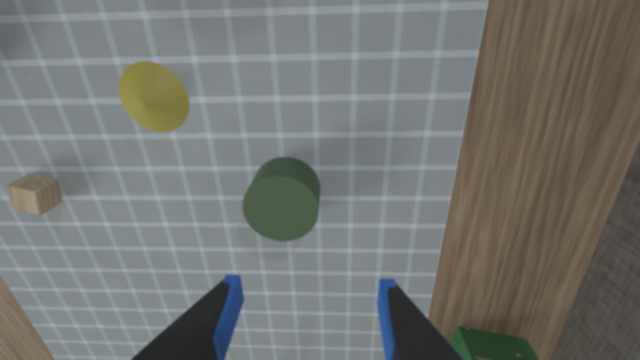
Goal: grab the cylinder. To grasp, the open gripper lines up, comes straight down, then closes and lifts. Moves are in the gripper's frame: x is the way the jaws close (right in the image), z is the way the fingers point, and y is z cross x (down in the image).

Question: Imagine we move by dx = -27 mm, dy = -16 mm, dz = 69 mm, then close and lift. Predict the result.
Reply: It's held firmly, and lifts cleanly.
